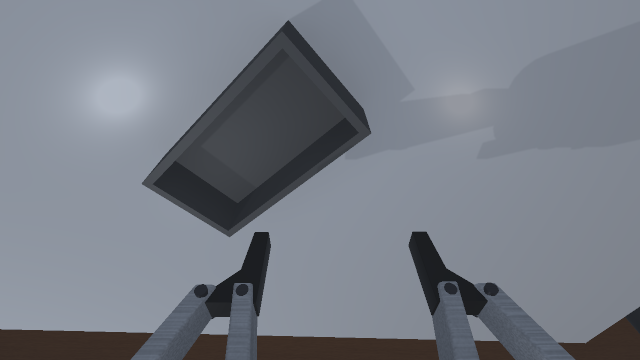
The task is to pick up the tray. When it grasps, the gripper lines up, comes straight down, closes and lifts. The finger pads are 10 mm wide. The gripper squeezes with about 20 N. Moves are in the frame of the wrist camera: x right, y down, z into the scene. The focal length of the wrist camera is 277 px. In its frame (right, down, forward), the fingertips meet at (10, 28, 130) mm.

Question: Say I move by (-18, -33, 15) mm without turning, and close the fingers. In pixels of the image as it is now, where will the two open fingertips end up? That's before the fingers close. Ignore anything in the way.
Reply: (241, 171) and (367, 170)

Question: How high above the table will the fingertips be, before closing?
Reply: 19 mm

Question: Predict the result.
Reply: It's held firmly, and lifts cleanly.

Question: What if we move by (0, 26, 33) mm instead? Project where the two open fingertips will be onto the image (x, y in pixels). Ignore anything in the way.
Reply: (280, 271) and (392, 270)

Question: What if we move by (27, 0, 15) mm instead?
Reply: (326, 233) and (452, 232)

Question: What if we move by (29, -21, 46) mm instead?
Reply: (328, 191) and (432, 190)

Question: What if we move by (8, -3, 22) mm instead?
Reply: (291, 225) and (411, 224)

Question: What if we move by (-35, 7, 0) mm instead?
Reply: (195, 255) and (336, 254)

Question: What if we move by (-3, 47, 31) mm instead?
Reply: (273, 308) and (386, 307)

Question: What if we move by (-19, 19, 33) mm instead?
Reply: (247, 258) and (359, 258)
